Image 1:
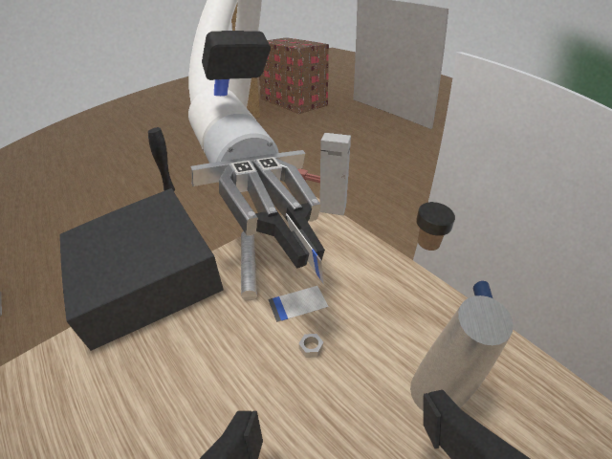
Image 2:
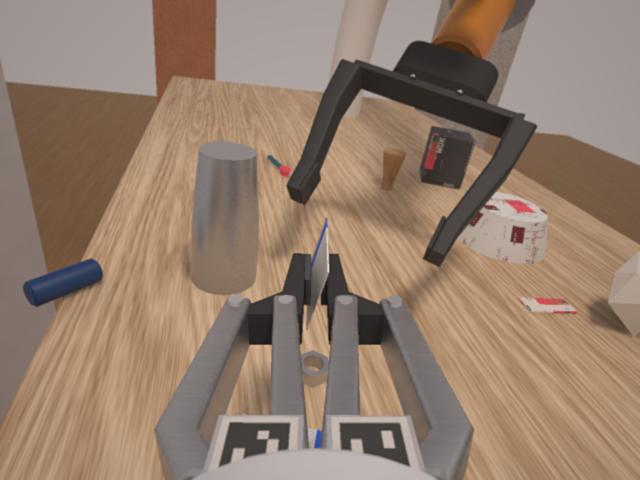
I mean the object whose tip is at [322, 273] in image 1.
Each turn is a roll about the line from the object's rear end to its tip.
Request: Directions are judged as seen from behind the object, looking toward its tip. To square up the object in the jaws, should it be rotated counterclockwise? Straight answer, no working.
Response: yes
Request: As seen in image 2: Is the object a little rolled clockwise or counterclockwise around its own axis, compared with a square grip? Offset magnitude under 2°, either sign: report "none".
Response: clockwise
